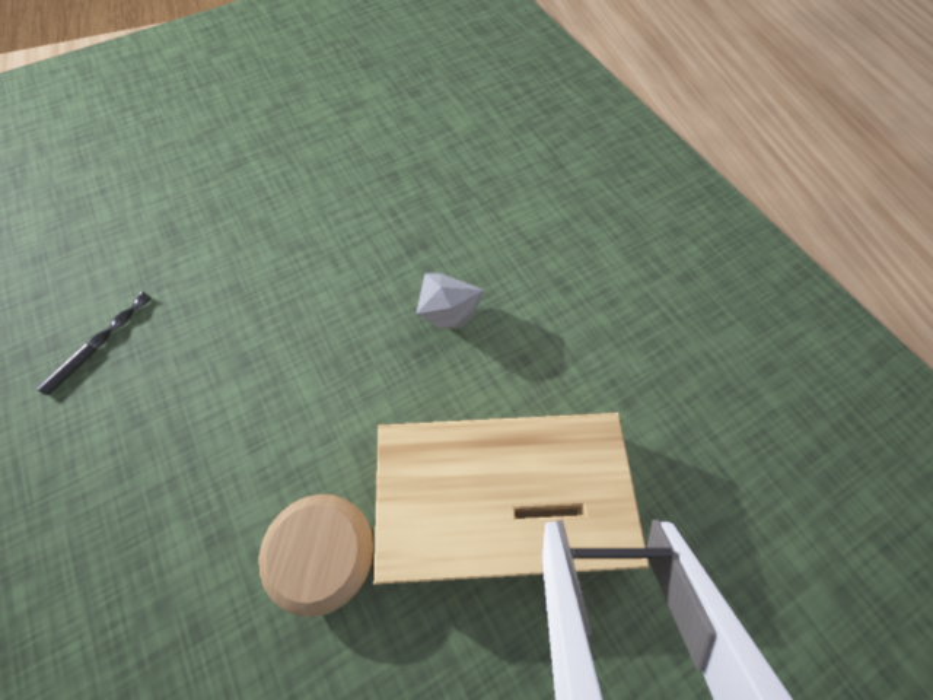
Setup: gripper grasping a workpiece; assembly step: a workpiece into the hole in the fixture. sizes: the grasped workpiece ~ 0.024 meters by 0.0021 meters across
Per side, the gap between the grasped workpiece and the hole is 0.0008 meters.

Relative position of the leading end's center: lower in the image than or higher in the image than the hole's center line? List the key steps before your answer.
Leading end at (591, 555), hole at (549, 511)
Gap along the axis ≈ 25.2 mm
Pushed straight in, it lands at (574, 557)
Its miss has a component of 46.0 px down in the image
Scale that way ≈ 3.0 px/mm
Offset = 46.0 / 3.0 = 15.3 mm
Answer: Lower
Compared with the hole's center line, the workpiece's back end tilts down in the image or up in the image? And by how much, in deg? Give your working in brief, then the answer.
Leading end at (591, 555)
30 mm back along its center line: (620, 552)
If it were straight, that would be at (620, 552)
The difference has a component of 0.0 px down in the image
At about 4.47 px/mm, that's 0.0 / 4.47 = 0.0 mm
Its back end leans asin(0.0 / 30) = 0° that way
Answer: 0°
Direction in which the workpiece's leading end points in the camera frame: [0.00, 0.43, 0.91]
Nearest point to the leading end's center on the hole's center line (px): (562, 502)
